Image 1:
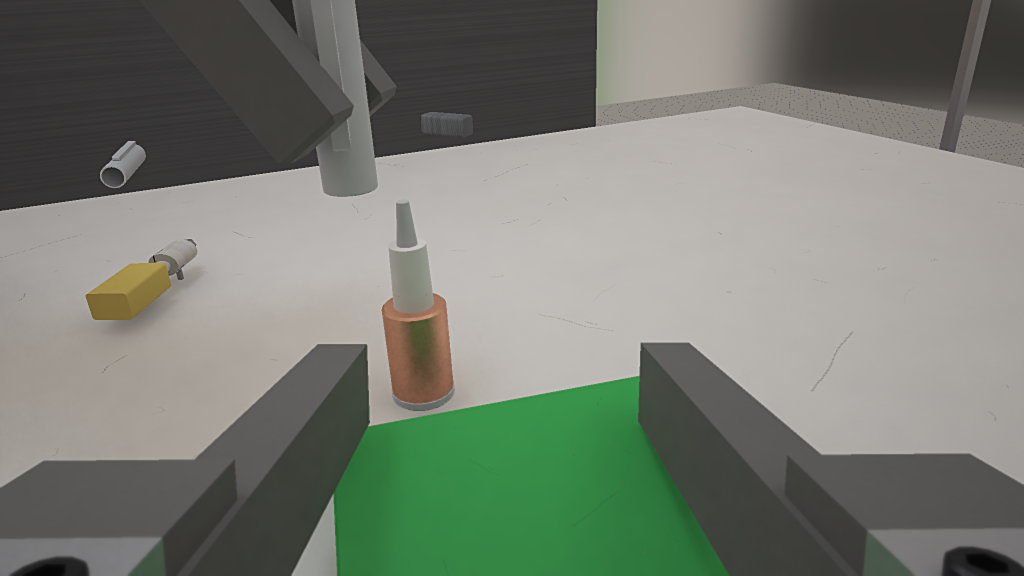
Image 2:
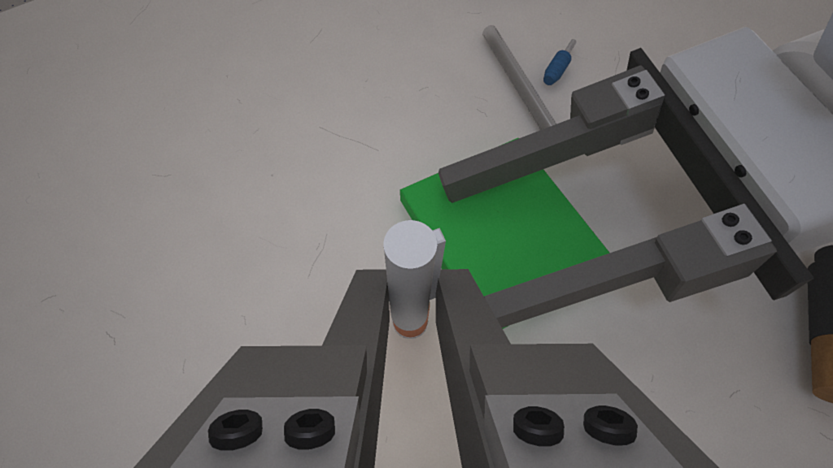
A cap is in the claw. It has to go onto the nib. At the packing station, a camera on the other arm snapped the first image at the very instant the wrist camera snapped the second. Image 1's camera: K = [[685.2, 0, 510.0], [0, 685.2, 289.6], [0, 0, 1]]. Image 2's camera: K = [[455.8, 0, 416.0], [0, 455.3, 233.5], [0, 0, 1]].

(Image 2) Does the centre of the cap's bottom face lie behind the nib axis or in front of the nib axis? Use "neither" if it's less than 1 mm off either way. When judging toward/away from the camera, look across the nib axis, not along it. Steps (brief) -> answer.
Image 2: leading end at [409, 312], nib at [411, 280]
Image 1: leading end at [350, 189], nib at [402, 201]
Let g be the gap along the axis, d the offset away from image 2's camera, and s the offset to the right in image 2
s ≈ -0.5 mm
In image 2 it looks -11.6 mm out along the axis: 0.36 g + 0.93 d = -11.6
In image 1 it looks 4.2 mm out along the axis: 0.95 g - 0.12 d - 0.27 s = 4.2
Solving: g = 2.6 mm, d = -13.5 mm
So: in front
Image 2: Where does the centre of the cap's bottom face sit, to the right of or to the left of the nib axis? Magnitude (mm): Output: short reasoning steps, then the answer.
Leading end at [409, 312], nib at [411, 280]
Gap along the axis ≈ 2.5 mm
Pushed straight on, it lands at [409, 314]
Its miss has a component of 1.4 px to the left
Scale that way ≈ 2.71 px/mm
Offset = 1.4 / 2.71 = 0.5 mm
So: left, 0.5 mm
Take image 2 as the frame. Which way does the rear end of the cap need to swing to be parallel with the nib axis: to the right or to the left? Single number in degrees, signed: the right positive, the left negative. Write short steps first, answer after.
Leading end at [409, 312]
50 mm back along its center line: [410, 255]
If it were straight, that would be at [410, 255]
The difference has a component of 0.0 px to the right
At about 3.85 px/mm, that's 0.0 / 3.85 = 0.0 mm
Its rear end leans asin(0.0 / 50) = 0° that way
So: 0
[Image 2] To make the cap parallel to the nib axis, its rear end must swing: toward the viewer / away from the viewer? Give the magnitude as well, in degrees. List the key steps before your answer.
If it were straight, the cap would be seen about 17° from end-on
It's seen about 17° from end-on
Its rear end leans 17 - 17 = 0°
So: 0°
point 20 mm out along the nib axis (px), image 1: [393, 117]
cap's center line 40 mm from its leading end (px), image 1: [325, 12]
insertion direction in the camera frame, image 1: [0.04, 0.90, 0.43]
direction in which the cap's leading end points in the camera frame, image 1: [0.04, 0.90, 0.43]
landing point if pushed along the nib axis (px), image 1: [352, 198]
